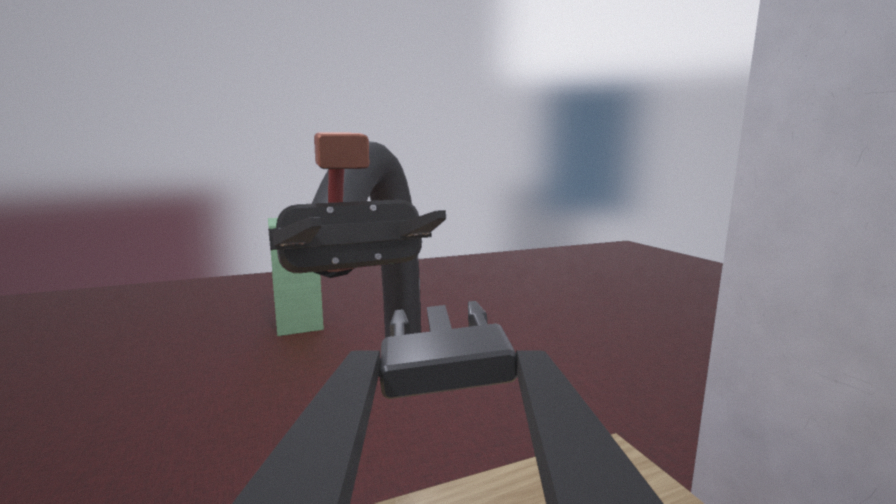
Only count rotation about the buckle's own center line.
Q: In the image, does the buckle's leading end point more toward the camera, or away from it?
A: Away

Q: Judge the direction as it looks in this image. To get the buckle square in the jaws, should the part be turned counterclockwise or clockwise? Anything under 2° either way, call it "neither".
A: Clockwise

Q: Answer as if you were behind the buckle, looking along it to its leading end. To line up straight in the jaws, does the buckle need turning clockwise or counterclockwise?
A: Clockwise

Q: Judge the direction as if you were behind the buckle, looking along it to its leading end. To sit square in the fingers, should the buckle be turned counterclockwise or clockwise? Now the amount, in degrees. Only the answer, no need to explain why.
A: Clockwise, 5°

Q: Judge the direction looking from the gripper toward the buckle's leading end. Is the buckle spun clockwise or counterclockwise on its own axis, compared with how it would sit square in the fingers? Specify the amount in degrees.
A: Counterclockwise, 5°
